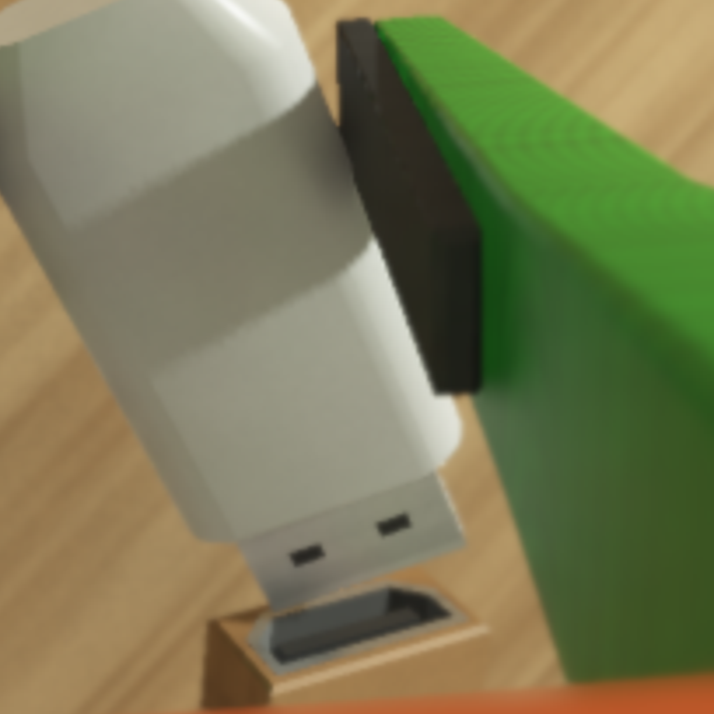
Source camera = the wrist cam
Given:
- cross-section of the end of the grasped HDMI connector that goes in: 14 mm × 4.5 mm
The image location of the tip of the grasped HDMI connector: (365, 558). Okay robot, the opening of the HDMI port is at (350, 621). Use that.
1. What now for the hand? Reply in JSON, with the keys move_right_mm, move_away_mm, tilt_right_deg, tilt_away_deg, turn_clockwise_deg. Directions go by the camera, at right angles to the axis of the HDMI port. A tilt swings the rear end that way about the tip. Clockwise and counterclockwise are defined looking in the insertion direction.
{"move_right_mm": -0.5, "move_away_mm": -0.9, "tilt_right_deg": 23, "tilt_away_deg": 18, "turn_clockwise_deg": -26}
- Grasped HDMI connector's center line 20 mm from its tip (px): (261, 346)
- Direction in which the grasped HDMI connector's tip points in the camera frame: [0.39, 0.80, 0.46]
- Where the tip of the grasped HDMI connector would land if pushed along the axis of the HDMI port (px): (358, 614)
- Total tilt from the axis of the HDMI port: 29°
